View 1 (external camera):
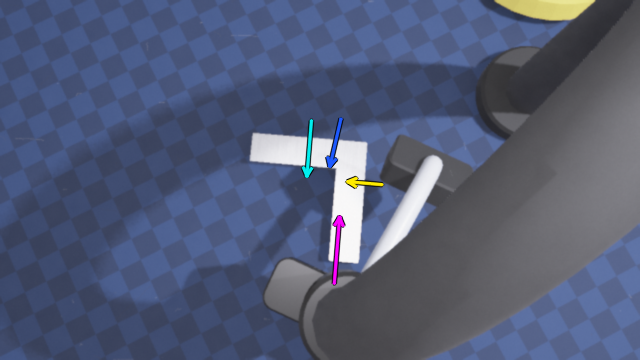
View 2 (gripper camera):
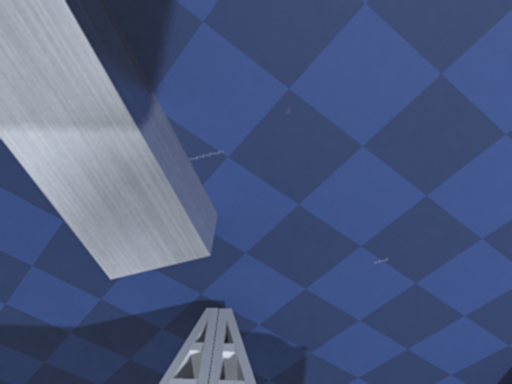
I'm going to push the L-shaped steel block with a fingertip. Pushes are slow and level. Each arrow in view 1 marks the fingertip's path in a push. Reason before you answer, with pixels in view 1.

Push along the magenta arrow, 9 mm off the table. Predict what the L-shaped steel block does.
Center of mass: (325, 180)
Path: (334, 283) to (339, 217)
Looking along the push, its line passes 16 mm right of the center of mass.
Pushing on the right turns it counterclockwise.
Answer: It slides, and turns counterclockwise by about 5° (seen from above).
